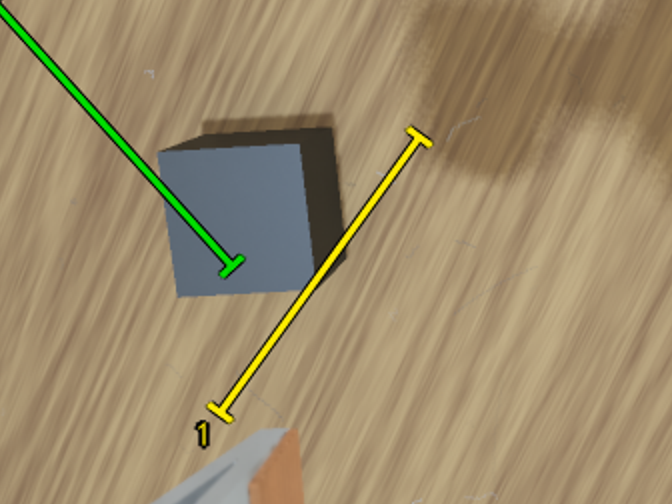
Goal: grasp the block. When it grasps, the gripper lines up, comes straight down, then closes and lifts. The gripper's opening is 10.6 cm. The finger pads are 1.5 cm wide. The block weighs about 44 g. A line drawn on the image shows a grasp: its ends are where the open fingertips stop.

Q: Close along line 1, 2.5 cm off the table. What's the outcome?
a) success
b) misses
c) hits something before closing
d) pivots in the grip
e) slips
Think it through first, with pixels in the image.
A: Open fingertips: (220, 412) and (419, 137)
Way in: clear.
The fingers overlap it by 0.3 cm from their tips.
They meet a corner or a slope.
That's too steep for friction to hold.
Answer: e
